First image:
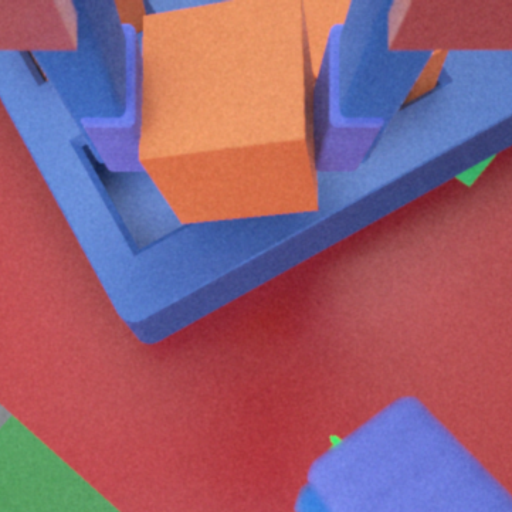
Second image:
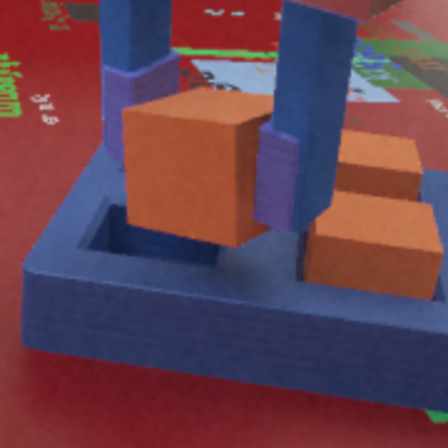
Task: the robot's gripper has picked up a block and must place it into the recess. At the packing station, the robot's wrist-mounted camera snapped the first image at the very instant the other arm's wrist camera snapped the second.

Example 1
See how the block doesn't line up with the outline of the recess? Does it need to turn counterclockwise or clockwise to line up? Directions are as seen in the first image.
counterclockwise
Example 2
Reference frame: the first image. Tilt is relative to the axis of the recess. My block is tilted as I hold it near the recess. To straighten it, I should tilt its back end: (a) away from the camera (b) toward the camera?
b
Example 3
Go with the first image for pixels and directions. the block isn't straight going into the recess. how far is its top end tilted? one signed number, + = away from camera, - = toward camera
+2°
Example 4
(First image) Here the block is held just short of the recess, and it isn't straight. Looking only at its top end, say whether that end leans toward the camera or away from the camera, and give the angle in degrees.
Away from the camera, 2°
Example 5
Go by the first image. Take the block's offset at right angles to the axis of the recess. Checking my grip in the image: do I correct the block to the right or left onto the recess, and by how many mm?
Left, 20 mm
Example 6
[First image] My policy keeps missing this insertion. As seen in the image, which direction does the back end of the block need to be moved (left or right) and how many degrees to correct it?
Right, 9 degrees
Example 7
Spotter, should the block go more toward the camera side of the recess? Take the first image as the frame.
No
